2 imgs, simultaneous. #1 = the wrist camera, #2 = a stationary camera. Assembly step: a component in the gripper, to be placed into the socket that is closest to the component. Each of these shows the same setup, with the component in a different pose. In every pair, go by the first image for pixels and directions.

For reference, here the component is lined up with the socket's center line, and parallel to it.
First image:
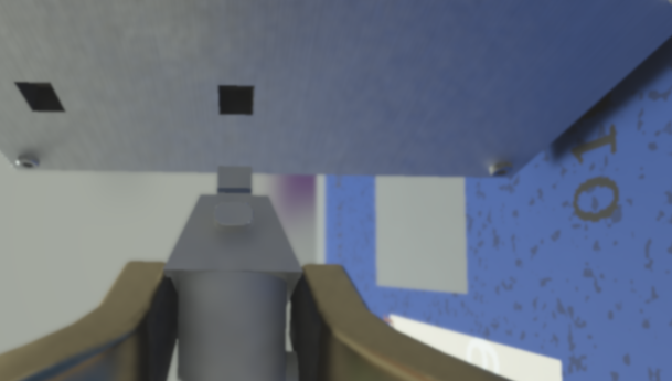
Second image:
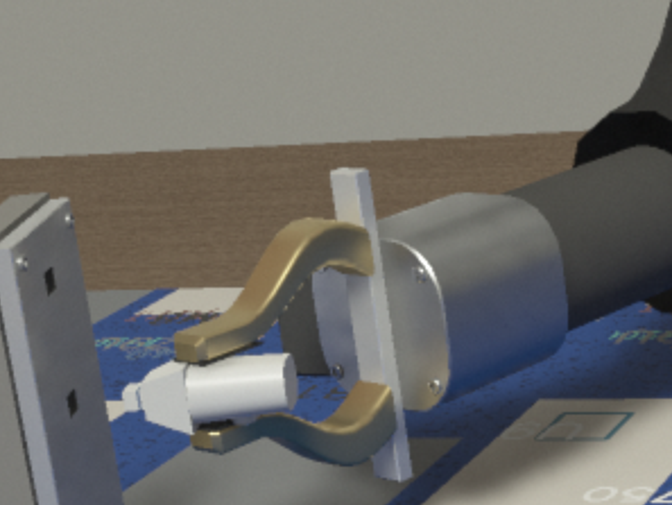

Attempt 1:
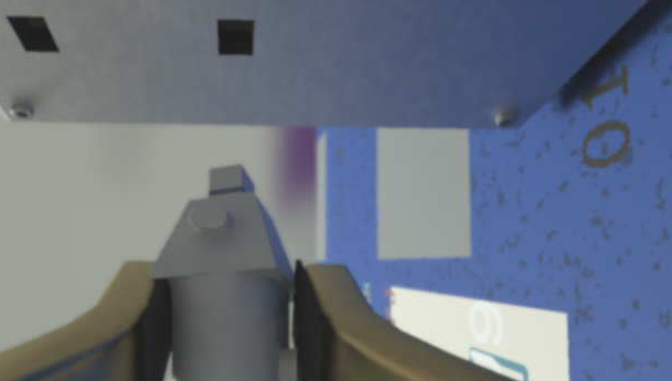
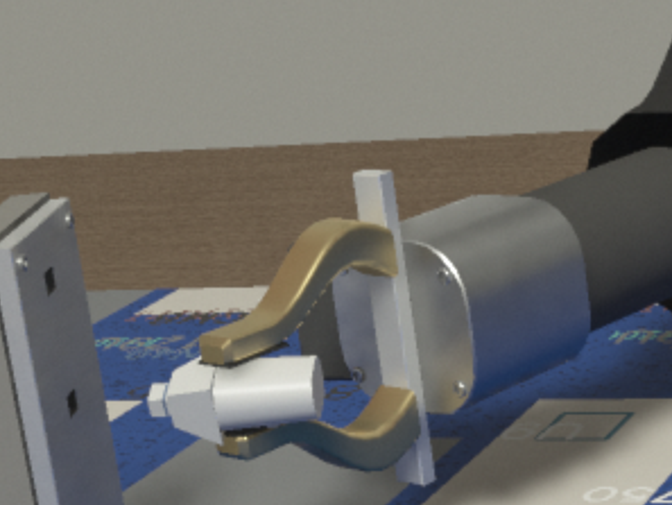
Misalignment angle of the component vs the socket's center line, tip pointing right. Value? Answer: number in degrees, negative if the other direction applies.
-1
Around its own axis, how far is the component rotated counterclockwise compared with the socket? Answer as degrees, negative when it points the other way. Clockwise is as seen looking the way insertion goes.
18
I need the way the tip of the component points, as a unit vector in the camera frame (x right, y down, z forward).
[0.00, -0.93, 0.36]
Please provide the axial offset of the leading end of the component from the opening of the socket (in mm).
24.1 mm

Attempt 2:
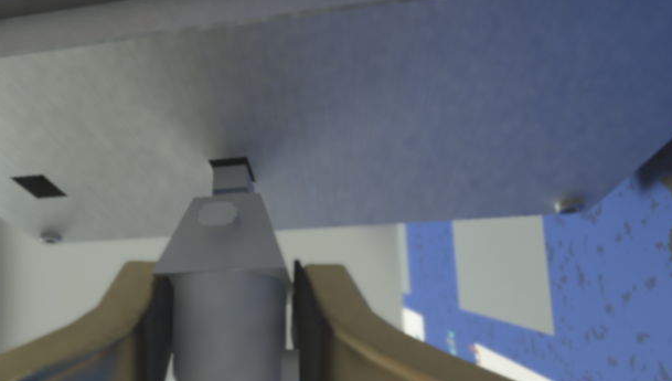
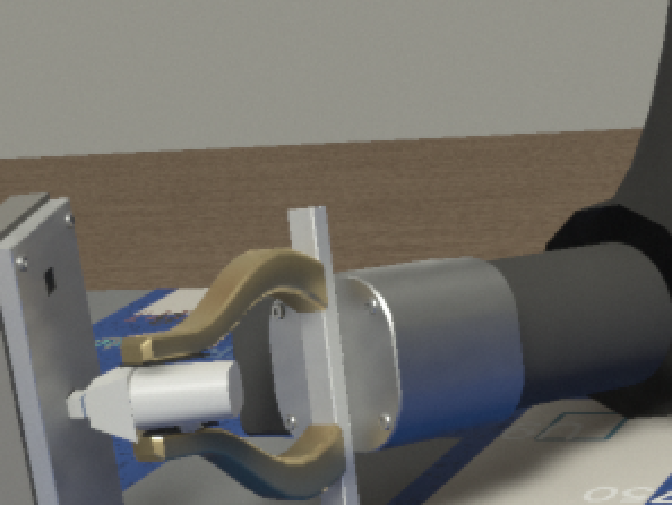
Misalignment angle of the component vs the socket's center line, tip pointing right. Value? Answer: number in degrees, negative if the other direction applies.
0
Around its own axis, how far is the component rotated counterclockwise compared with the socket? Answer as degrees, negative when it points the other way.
0
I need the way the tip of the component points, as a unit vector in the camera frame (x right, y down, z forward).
[0.01, -0.93, 0.38]
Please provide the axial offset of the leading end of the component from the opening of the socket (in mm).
0.2 mm
